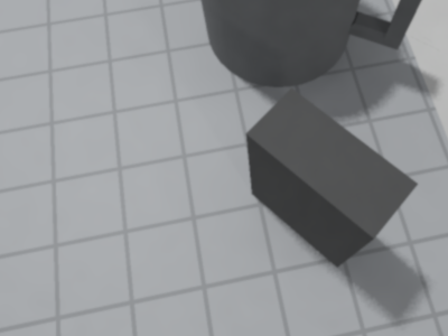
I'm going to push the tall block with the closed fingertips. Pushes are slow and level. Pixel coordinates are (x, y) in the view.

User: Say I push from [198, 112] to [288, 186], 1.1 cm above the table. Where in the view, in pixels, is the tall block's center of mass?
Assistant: [317, 190]

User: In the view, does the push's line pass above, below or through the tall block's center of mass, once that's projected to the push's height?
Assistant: Through it

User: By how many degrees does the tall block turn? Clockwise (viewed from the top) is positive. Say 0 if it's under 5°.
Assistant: 0
